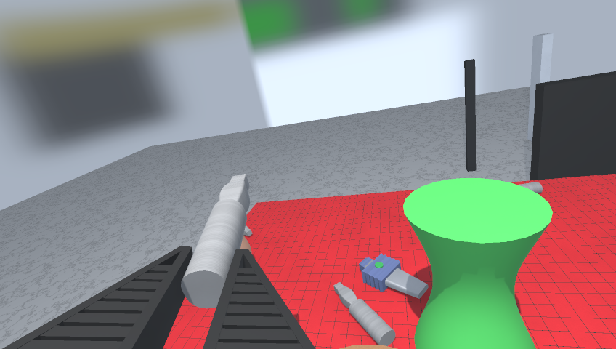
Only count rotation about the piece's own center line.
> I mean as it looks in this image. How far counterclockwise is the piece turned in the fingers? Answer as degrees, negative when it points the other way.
+16
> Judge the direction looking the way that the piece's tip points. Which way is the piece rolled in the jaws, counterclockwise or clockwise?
Counterclockwise
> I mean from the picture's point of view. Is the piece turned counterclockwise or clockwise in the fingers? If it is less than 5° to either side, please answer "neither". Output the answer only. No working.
Counterclockwise
